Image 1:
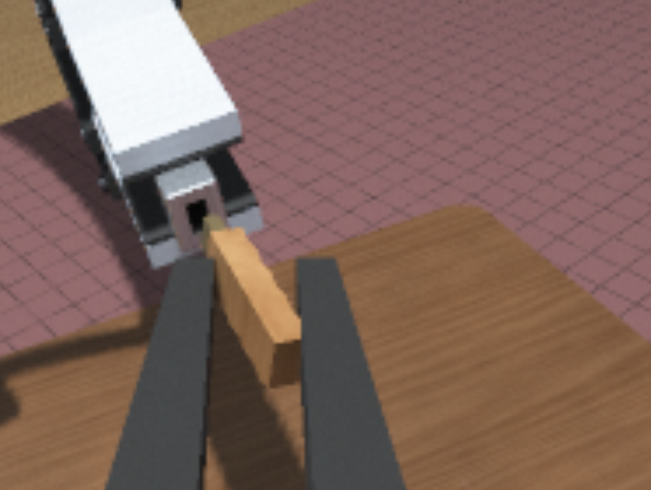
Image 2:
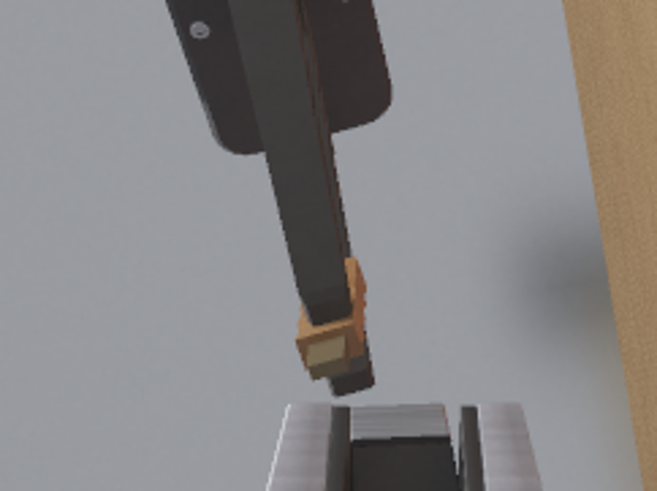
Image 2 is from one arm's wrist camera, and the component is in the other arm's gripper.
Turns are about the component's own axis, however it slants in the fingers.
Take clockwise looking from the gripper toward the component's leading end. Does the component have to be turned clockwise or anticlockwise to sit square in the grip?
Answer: Anticlockwise

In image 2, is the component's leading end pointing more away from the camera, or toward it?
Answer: Toward
